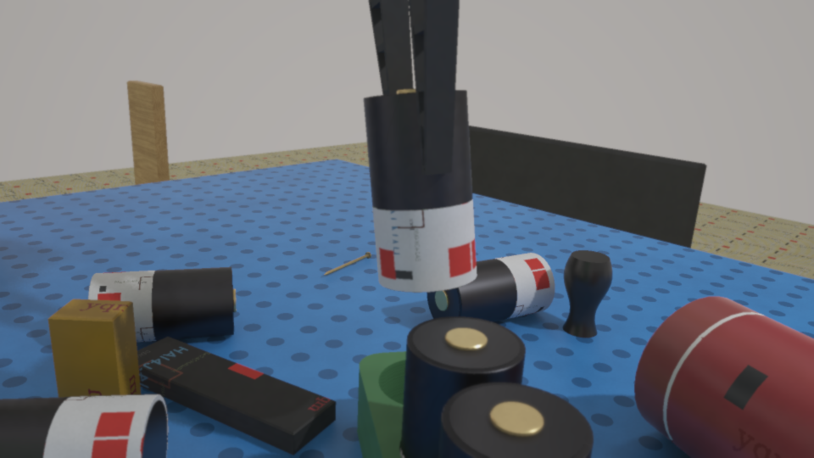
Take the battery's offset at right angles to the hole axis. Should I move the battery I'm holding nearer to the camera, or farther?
I should move it nearer.
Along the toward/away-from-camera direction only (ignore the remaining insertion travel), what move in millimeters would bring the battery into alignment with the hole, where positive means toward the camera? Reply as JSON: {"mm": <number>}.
{"mm": 2.0}
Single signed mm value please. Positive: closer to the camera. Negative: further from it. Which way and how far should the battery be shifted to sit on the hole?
2.0
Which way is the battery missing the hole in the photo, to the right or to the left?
It's missing it to the left.
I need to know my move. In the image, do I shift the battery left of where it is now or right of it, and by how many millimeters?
Right of it, 1.9 mm
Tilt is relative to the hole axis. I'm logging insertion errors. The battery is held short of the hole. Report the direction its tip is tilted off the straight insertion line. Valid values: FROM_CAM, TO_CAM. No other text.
TO_CAM
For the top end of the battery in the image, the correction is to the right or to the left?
right
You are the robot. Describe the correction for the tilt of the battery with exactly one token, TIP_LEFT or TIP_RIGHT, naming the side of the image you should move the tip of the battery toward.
TIP_LEFT
